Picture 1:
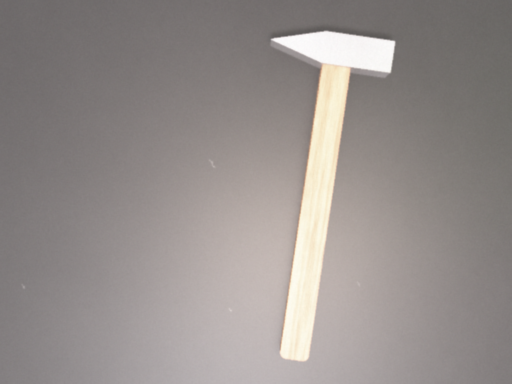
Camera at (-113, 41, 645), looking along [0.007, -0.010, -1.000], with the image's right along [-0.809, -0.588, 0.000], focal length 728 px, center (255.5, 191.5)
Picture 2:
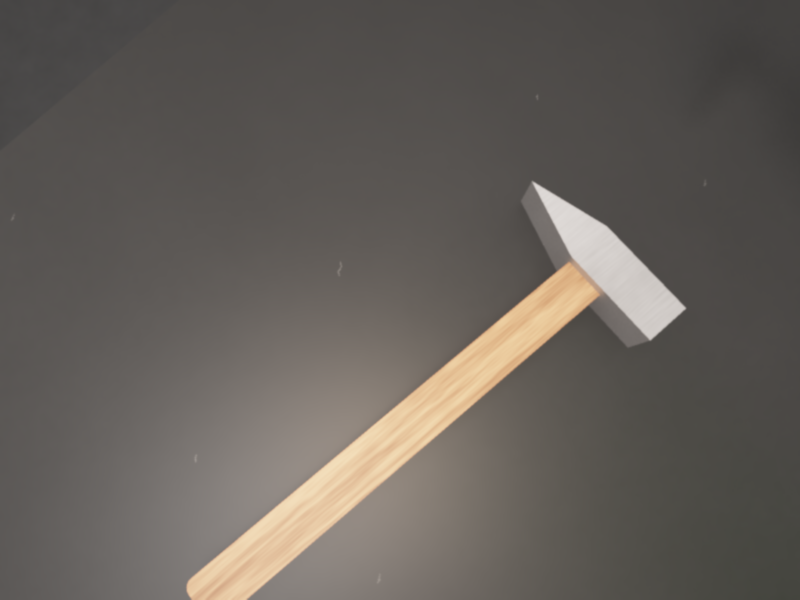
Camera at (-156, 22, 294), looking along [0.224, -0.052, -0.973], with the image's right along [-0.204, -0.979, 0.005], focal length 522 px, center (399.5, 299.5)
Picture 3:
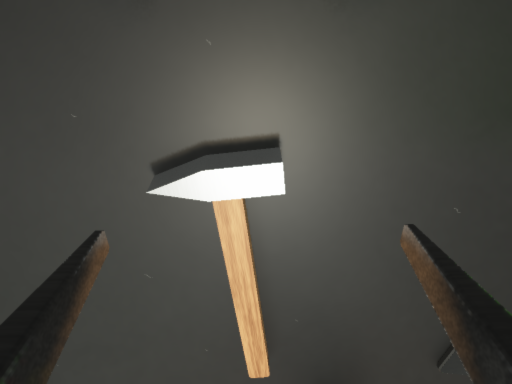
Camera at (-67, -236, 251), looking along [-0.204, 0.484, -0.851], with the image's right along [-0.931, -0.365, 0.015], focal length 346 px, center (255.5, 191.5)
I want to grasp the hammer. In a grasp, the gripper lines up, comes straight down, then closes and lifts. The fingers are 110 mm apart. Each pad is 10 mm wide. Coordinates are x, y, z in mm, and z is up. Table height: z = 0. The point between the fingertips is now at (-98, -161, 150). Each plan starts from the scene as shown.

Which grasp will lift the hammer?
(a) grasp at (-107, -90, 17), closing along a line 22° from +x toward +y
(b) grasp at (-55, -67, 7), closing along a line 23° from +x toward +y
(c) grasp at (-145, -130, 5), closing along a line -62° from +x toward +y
(a)

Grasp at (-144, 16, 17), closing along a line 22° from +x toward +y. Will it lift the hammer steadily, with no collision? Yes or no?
No

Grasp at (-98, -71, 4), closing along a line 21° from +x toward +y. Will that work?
Yes

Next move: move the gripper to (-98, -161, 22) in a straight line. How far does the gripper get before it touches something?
All the way

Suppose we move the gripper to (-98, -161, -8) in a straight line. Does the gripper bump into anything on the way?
Yes

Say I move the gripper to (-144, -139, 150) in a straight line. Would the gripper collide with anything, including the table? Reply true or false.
false
